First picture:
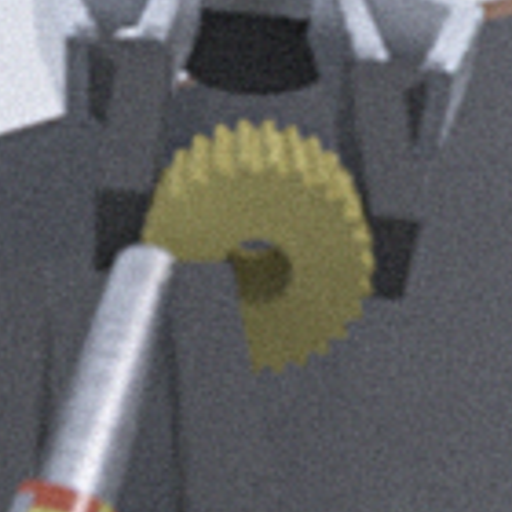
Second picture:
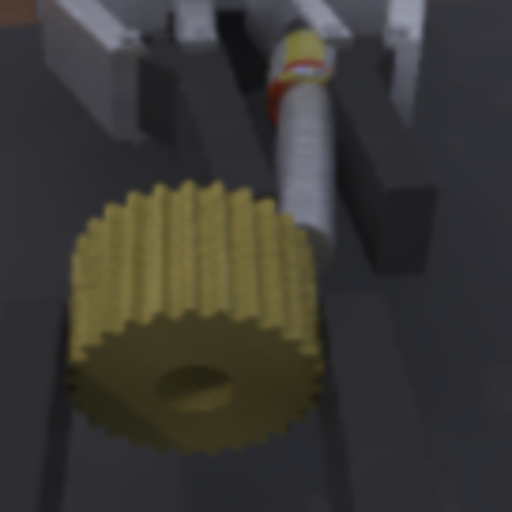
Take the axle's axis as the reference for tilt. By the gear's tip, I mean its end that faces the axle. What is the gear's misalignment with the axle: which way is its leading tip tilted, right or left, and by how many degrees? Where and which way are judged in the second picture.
Left, 8.0 degrees
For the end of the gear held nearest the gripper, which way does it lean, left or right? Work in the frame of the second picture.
right
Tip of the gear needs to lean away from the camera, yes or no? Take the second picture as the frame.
Yes
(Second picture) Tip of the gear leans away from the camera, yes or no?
No
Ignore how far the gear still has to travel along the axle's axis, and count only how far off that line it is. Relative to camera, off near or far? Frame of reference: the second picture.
Far
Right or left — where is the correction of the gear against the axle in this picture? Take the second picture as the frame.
Right
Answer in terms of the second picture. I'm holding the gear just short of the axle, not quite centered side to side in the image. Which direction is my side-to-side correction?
Rightward.
